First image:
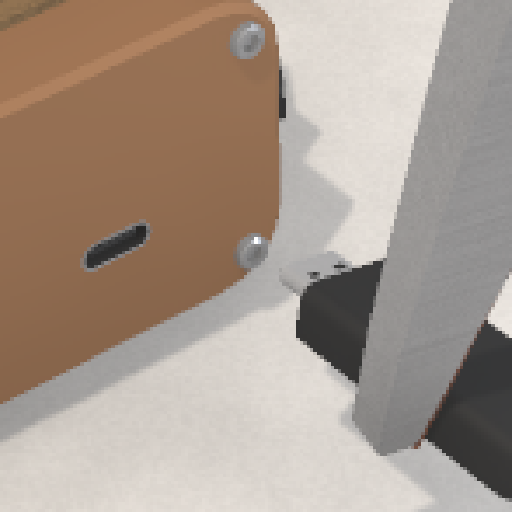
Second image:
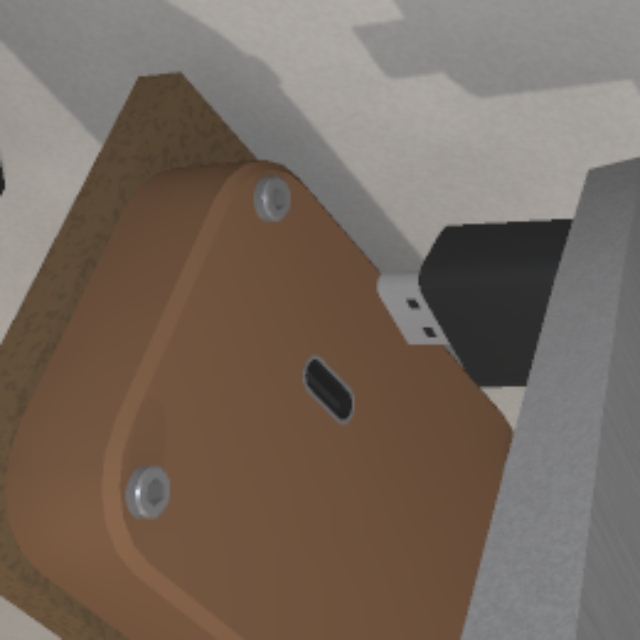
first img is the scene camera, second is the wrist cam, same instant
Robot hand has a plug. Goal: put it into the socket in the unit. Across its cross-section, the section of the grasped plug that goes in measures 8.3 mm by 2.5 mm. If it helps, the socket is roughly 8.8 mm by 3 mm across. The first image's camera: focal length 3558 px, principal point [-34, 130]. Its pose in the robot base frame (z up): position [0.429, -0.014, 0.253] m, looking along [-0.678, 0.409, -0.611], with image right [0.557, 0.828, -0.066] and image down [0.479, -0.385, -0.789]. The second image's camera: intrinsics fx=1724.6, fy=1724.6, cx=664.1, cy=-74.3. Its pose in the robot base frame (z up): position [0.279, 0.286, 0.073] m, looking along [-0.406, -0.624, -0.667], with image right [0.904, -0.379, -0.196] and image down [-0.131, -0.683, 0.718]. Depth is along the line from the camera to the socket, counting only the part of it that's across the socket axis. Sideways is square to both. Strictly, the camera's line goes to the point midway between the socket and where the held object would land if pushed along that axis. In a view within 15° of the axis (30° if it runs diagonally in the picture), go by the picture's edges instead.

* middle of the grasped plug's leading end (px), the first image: [306, 265]
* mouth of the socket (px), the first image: [116, 246]
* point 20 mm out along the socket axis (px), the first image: [223, 338]
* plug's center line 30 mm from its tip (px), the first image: [486, 402]
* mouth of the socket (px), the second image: [329, 390]
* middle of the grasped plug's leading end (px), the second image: [396, 308]
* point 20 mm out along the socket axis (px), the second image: [501, 385]
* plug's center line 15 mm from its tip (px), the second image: [538, 304]
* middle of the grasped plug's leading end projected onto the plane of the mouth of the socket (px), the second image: [252, 315]
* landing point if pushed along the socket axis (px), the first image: [217, 193]

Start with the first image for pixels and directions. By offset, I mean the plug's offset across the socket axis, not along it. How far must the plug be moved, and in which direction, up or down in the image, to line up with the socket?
11.9 mm down

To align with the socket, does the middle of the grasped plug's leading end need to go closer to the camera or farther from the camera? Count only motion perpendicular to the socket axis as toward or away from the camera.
closer

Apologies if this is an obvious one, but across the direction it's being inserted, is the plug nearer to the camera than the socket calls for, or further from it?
further

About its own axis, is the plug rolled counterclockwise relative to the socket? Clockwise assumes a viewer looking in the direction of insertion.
no

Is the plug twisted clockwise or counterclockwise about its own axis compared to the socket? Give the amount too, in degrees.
clockwise, 11 deg

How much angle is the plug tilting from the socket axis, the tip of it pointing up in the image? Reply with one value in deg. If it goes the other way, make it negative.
-1

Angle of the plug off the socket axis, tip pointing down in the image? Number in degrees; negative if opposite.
1

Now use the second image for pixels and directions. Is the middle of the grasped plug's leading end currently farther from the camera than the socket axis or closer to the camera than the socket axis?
closer

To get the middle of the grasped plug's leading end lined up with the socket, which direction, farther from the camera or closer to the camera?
farther

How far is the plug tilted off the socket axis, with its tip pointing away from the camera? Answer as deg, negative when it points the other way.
1
